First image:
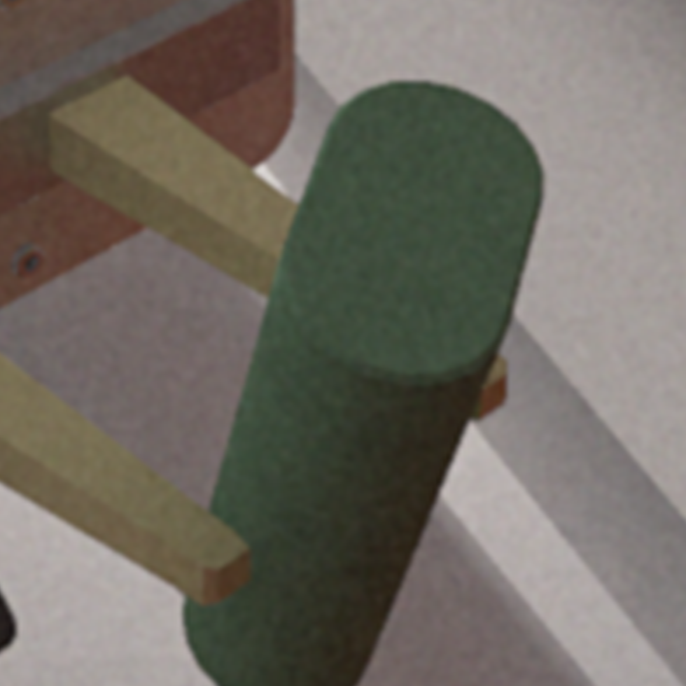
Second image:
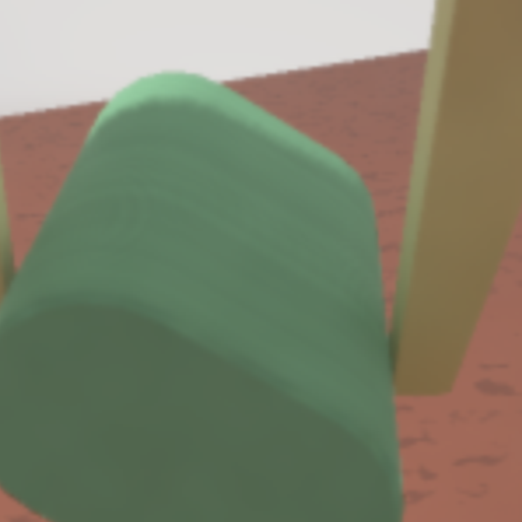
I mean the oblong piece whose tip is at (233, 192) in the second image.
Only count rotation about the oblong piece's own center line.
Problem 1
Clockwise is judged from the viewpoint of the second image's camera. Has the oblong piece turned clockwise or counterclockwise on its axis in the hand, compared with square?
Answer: Clockwise
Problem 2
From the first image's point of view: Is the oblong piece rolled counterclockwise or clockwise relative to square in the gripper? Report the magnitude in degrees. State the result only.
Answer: 31 degrees counterclockwise
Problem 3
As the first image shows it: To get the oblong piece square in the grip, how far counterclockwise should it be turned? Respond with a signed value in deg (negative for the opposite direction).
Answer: -31
